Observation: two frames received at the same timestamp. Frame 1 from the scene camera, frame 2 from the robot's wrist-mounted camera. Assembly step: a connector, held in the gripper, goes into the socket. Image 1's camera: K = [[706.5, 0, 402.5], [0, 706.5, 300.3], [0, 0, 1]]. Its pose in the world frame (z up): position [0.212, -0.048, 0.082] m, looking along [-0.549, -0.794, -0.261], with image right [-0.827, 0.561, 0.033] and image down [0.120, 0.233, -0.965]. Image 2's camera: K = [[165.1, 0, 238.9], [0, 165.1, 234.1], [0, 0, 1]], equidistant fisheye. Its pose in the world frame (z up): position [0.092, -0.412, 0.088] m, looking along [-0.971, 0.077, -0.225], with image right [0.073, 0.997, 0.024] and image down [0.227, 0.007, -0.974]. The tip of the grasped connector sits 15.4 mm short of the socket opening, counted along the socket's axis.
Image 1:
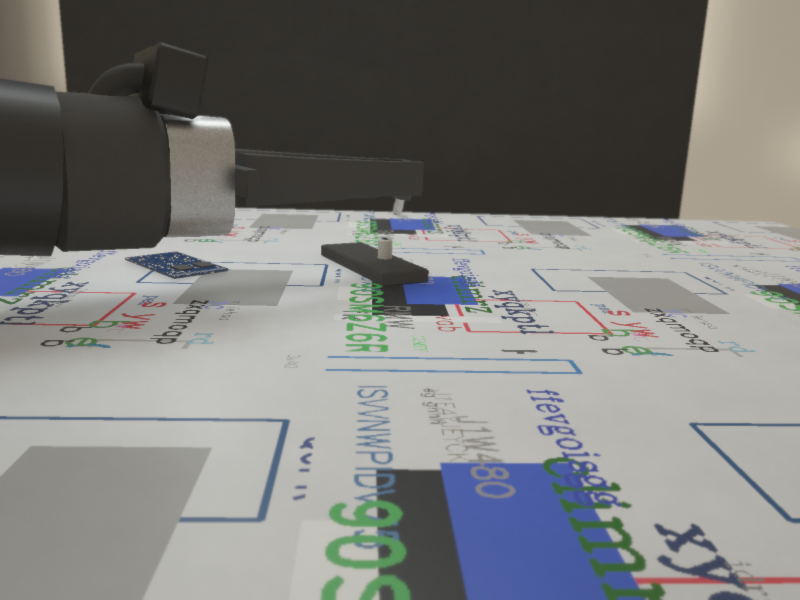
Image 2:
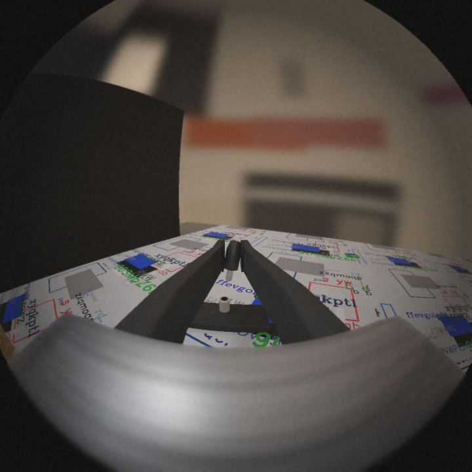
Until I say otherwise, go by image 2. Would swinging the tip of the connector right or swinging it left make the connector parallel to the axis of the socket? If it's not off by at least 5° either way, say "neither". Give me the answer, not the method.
Right

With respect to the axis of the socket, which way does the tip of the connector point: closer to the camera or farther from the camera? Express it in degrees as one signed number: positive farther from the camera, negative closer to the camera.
-7

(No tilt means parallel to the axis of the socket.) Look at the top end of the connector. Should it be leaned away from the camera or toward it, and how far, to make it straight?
Toward the camera, 7 degrees

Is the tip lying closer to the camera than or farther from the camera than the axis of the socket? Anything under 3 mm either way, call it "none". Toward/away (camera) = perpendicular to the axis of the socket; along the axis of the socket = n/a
Farther

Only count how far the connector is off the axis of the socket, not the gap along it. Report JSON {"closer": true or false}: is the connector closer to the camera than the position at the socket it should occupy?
{"closer": false}

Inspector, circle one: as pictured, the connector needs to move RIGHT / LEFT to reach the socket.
Left

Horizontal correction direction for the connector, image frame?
left
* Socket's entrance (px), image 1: [385, 239]
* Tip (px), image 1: [396, 214]
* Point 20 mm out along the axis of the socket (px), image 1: [386, 207]
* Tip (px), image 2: [228, 280]
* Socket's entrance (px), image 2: [224, 298]
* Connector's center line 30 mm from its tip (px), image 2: [234, 245]
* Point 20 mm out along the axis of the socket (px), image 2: [224, 278]
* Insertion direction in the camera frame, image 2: [-0.02, 0.97, 0.23]
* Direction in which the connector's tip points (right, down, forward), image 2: [-0.17, 0.98, 0.09]
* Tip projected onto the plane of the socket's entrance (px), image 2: [228, 295]
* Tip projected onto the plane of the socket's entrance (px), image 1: [395, 239]

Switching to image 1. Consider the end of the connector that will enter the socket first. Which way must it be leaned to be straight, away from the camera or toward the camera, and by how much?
Toward the camera, 4°

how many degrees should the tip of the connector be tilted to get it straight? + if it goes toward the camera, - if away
+4°

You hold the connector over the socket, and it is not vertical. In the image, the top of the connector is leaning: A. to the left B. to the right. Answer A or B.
B
